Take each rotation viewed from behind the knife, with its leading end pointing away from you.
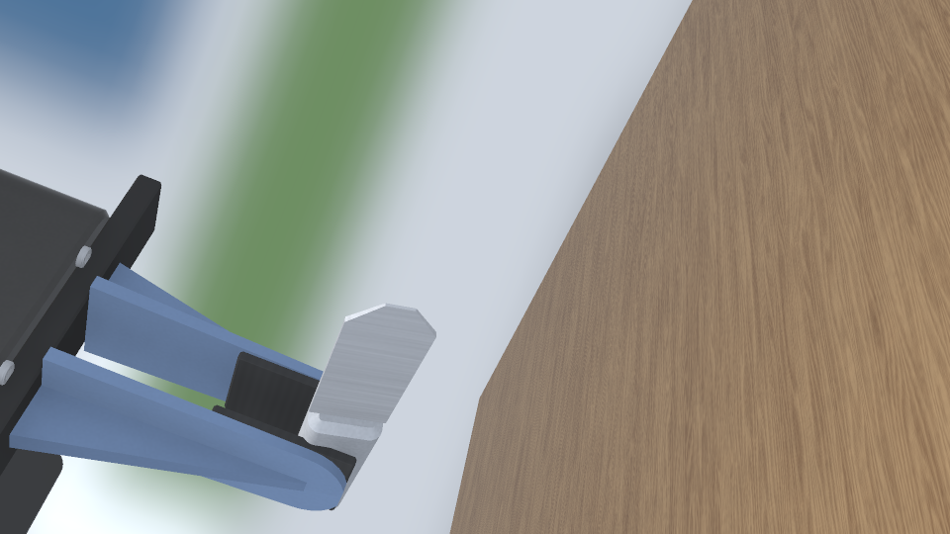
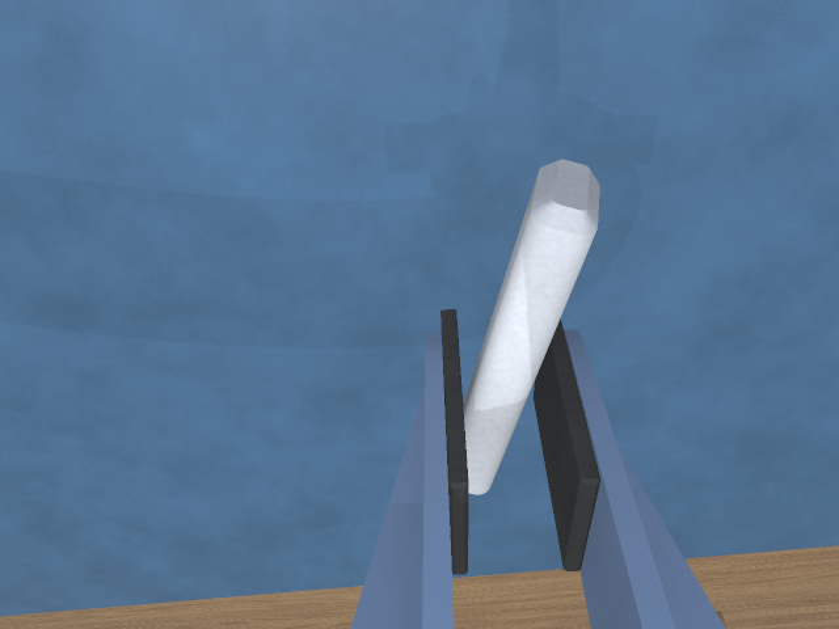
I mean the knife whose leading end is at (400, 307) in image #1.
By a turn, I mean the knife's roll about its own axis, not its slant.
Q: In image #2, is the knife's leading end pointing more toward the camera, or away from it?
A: Away
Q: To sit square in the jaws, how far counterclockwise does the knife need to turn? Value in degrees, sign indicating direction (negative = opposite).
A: +13
